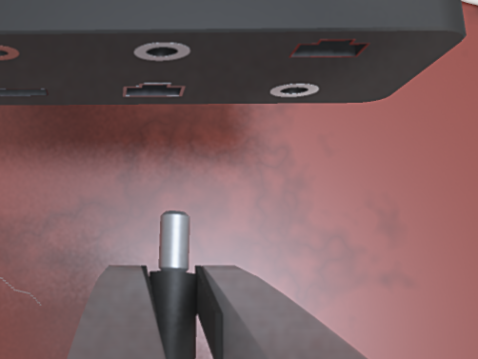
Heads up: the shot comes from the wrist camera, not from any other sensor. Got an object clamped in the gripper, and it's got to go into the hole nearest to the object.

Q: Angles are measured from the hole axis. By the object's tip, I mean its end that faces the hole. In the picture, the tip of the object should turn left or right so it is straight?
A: left
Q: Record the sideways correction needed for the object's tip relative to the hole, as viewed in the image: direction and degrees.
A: Left, 4°
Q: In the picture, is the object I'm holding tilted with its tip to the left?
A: No
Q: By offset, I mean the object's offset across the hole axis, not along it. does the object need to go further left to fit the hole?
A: yes
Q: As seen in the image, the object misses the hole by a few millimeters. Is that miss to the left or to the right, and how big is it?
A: To the right, 2 mm
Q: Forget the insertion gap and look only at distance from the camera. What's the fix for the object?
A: Move it toward the camera.
